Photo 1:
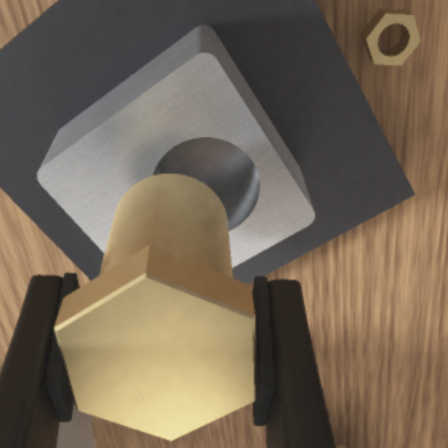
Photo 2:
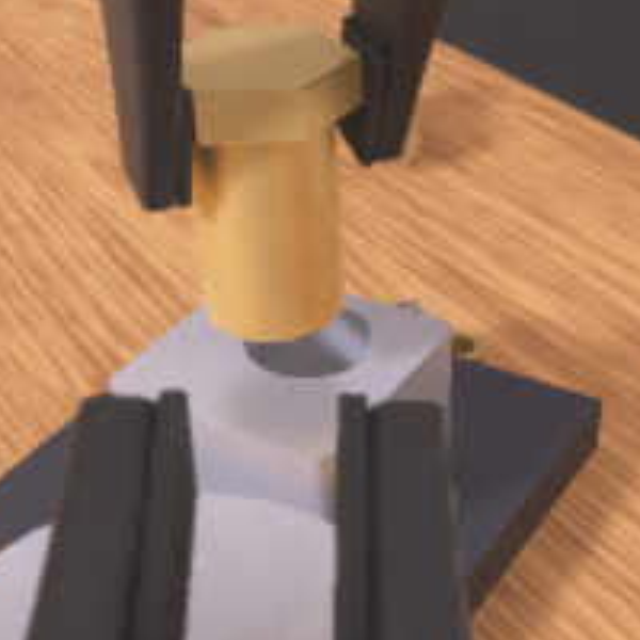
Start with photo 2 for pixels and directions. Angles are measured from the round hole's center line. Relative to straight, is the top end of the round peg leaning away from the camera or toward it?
It leans 2 degrees away from the camera.

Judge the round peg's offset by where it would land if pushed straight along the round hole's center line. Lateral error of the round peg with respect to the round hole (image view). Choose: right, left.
Left

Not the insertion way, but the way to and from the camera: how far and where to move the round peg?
6.2 mm farther from the camera
